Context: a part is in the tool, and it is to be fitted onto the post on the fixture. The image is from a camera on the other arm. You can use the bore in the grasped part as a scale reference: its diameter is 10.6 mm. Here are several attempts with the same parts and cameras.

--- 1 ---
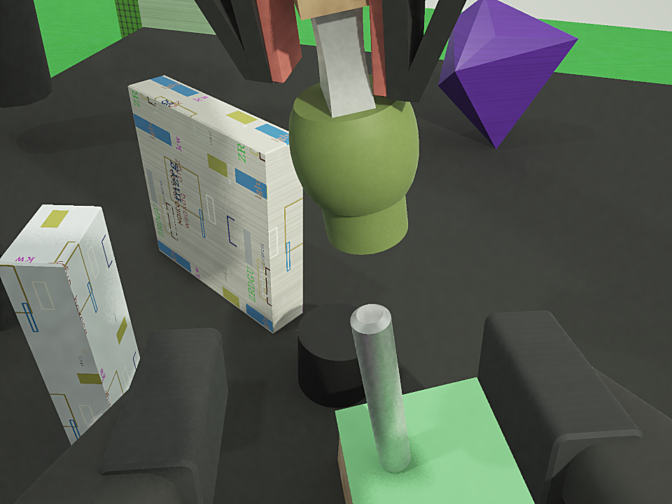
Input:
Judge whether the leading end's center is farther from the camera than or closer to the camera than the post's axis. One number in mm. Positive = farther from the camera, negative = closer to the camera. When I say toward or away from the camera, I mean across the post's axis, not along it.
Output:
-4.9

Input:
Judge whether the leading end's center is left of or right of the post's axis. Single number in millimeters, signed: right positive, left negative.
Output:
2.5
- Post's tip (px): (369, 313)
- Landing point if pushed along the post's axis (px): (382, 327)

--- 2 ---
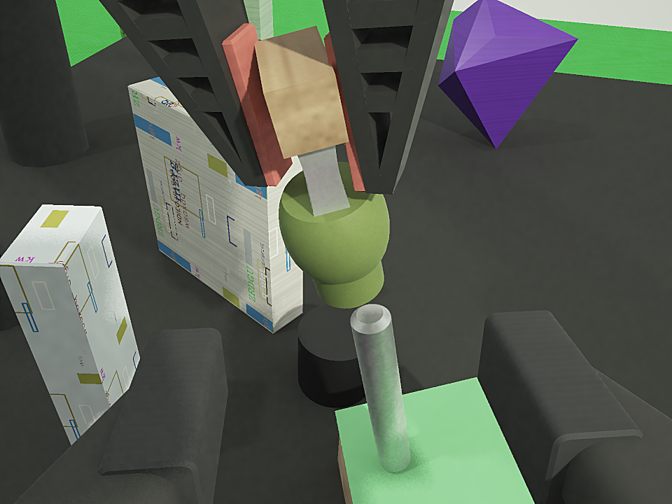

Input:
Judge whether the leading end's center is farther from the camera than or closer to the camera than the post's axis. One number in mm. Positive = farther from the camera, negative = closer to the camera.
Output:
3.7

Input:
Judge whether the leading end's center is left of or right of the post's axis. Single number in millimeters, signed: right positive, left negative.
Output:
-3.2
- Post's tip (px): (369, 313)
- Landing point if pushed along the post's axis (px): (354, 305)

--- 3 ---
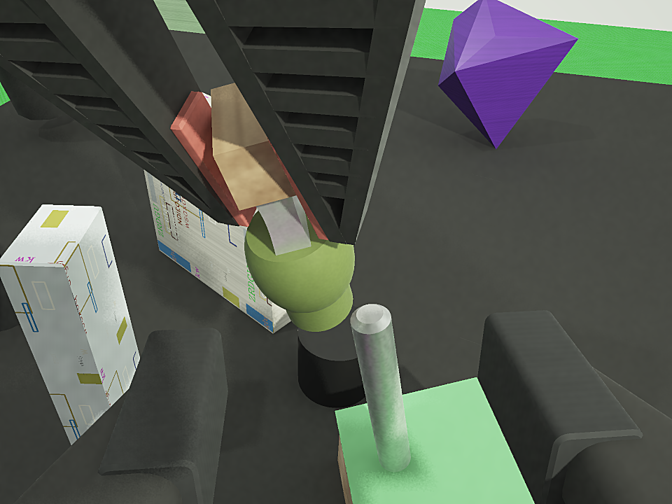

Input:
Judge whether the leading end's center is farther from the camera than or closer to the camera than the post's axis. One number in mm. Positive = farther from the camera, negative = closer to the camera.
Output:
4.0

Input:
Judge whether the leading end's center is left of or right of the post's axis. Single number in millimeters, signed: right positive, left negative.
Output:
-11.0
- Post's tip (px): (369, 313)
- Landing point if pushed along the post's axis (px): (322, 311)

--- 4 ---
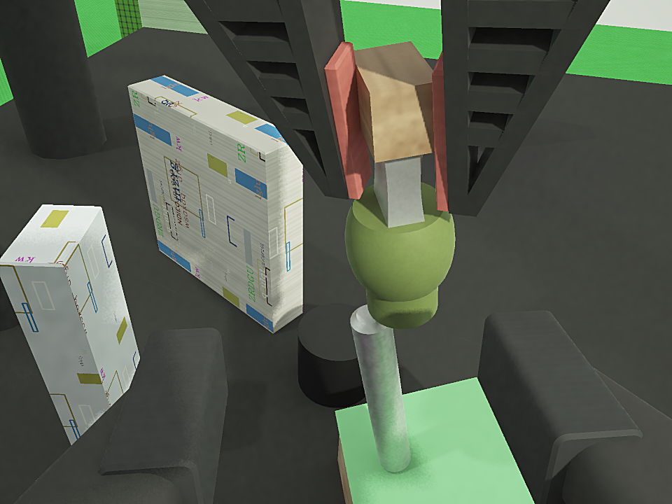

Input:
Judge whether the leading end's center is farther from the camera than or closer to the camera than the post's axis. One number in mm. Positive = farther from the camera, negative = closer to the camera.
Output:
-1.3

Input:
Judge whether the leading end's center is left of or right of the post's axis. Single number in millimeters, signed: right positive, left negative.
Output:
7.8
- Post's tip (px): (369, 313)
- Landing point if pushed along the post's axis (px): (403, 313)

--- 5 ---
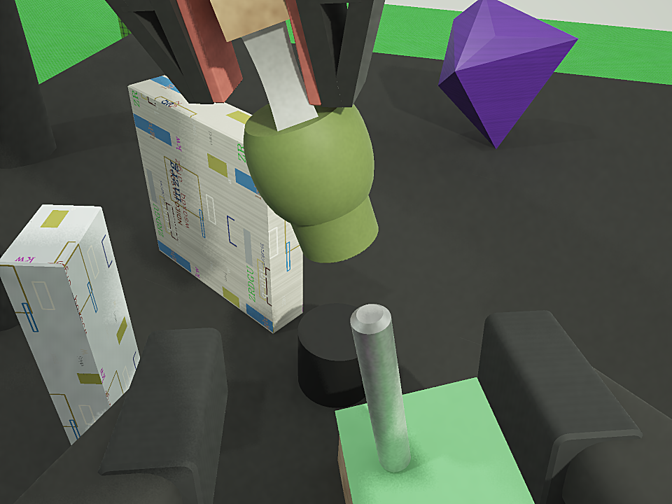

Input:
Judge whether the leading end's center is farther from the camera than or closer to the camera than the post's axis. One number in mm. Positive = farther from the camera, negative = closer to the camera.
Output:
-4.1

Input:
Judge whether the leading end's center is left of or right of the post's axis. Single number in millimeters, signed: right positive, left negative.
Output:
-3.4
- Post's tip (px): (369, 313)
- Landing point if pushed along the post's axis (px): (357, 328)

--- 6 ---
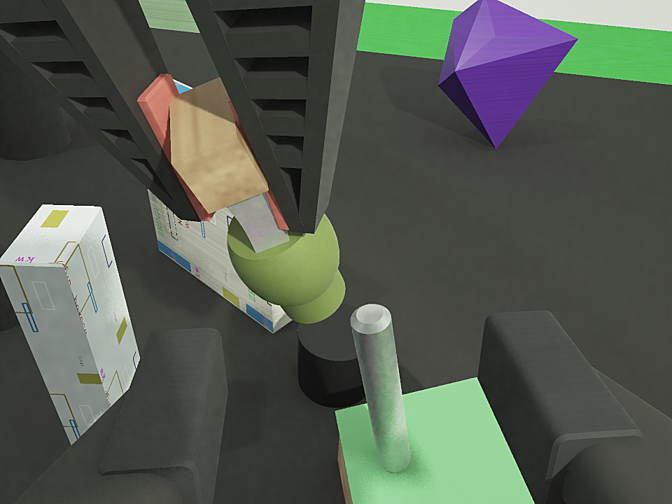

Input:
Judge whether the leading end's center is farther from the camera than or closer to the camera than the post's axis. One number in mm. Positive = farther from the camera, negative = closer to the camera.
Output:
6.5

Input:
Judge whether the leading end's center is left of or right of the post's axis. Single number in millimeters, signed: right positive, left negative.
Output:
-12.1
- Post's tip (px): (369, 313)
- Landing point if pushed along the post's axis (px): (316, 305)

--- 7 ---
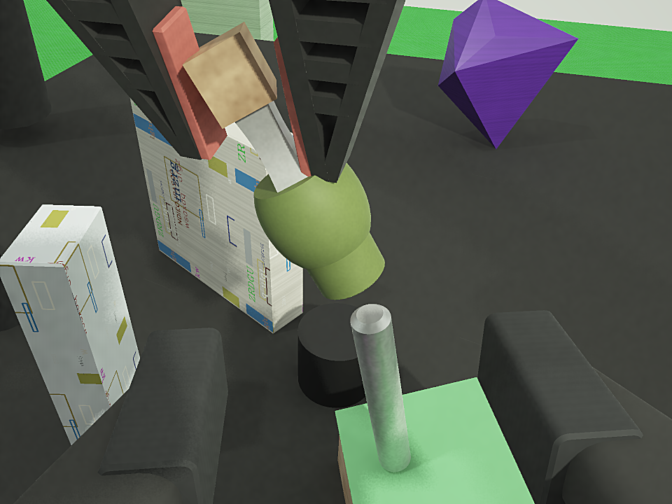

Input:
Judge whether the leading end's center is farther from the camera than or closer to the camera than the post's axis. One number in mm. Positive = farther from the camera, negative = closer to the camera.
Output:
1.5

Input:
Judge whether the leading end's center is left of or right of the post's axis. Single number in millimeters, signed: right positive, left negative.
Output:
-2.3
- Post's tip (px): (369, 313)
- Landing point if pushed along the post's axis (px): (359, 311)

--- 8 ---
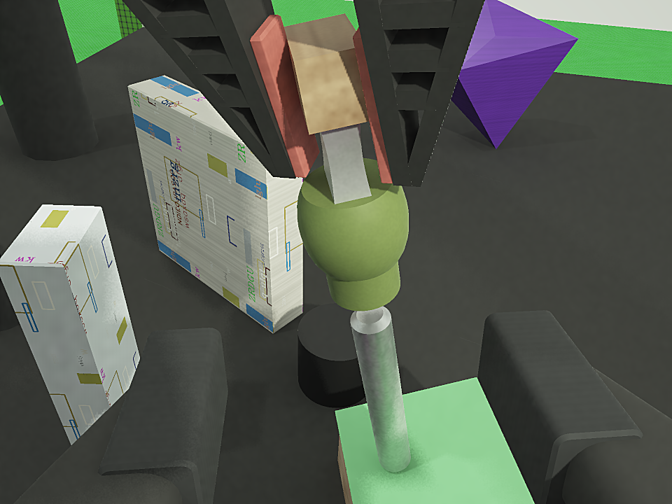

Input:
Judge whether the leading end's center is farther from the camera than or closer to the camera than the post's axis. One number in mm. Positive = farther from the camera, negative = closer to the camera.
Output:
0.0

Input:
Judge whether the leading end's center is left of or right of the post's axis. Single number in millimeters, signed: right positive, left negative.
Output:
0.0
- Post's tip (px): (369, 313)
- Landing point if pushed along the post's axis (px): (369, 313)
